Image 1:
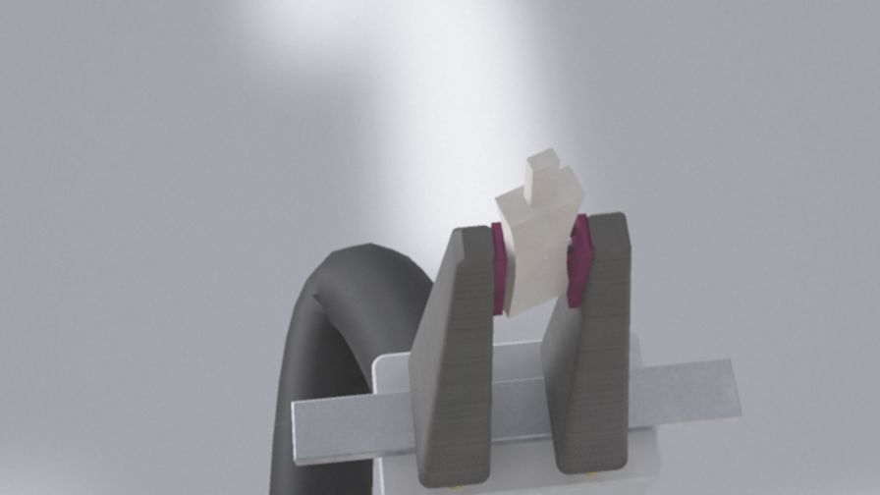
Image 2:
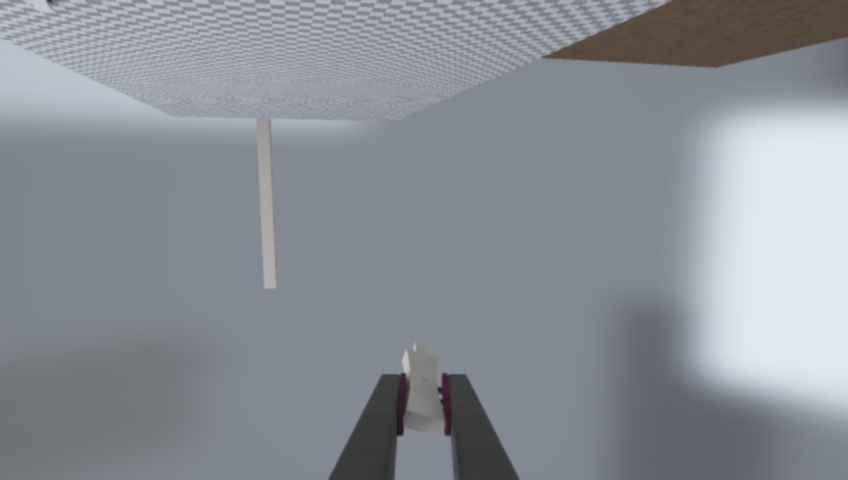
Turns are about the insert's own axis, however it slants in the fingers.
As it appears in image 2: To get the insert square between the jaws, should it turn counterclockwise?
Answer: yes

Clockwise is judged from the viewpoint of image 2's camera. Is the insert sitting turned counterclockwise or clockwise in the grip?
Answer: clockwise

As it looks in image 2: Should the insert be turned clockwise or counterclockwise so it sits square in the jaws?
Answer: counterclockwise

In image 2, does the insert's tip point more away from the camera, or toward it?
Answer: away

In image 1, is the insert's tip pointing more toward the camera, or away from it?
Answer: toward

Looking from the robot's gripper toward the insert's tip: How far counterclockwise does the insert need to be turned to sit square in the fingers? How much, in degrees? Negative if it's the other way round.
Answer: 19
